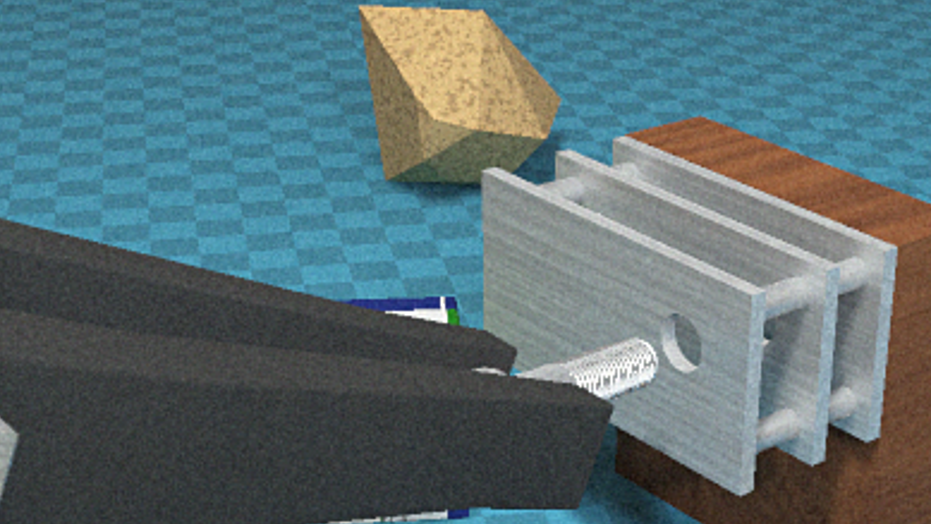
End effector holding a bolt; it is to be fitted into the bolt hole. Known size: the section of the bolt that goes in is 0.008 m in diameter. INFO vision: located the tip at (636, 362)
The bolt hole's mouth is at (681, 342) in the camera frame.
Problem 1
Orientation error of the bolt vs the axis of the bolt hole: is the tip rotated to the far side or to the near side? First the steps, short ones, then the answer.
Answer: If it were straight, the bolt would be seen about 53° from end-on
It's seen about 30° from end-on
Its tail end leans 53 - 30 = 23° to the near side, so its tip points to the far side
=> far side

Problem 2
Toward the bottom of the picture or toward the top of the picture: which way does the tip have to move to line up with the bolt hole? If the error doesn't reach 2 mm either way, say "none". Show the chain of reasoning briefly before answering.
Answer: Tip at (636, 362), bolt hole at (681, 342)
Gap along the axis ≈ 10.3 mm
Pushed straight in, it lands at (686, 345)
Its miss has a component of 4.2 px toward the bottom of the picture
Scale that way ≈ 6.37 px/mm
Offset = 4.2 / 6.37 = 0.7 mm
=> none

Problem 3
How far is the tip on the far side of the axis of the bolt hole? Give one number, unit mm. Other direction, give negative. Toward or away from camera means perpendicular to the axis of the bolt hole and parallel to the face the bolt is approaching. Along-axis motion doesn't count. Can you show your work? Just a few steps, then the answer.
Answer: Tip at (636, 362), bolt hole at (681, 342)
Gap along the axis ≈ 10.3 mm
Pushed straight in, it lands at (686, 345)
Its miss has a component of 3.7 px to the near side
Scale that way ≈ 3.95 px/mm
Offset = 3.7 / 3.95 = 0.9 mm
=> -0.9

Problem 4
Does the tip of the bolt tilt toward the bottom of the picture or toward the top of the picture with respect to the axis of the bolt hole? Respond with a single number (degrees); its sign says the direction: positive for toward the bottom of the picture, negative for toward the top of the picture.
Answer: 0

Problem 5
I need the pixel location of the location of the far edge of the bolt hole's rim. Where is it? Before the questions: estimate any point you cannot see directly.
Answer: (663, 348)

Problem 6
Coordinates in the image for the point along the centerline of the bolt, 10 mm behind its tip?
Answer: (604, 373)

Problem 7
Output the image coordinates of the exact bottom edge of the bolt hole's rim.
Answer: (691, 371)

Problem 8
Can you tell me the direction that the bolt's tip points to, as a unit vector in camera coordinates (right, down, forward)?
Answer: [0.44, -0.16, 0.88]

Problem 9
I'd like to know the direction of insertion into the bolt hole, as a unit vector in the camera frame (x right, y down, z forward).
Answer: [0.74, -0.26, 0.62]

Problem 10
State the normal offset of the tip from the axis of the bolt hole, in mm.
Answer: 1.1 mm
